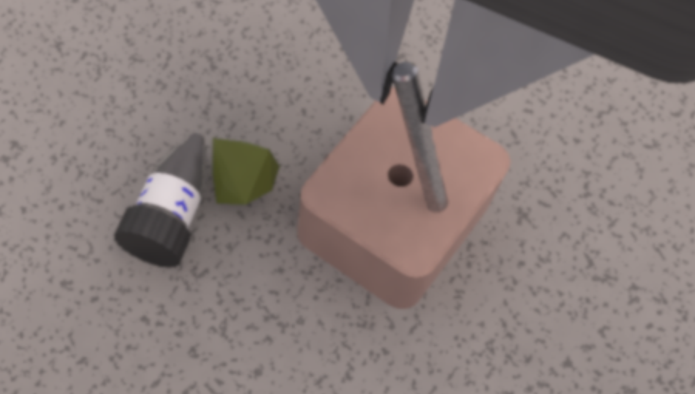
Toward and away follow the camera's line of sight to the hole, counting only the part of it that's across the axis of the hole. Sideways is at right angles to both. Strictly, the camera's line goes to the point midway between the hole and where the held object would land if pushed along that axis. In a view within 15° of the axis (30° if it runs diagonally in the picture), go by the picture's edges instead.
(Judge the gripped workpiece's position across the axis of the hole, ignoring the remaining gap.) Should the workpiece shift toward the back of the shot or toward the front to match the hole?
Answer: Toward the back
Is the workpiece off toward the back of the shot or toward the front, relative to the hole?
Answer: Toward the front
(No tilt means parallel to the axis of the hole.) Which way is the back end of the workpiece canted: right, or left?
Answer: It's canted left.
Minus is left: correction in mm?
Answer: -14 mm
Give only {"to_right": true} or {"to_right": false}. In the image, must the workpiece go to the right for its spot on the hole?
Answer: {"to_right": false}
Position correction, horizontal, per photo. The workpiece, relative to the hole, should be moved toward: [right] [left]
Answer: Left
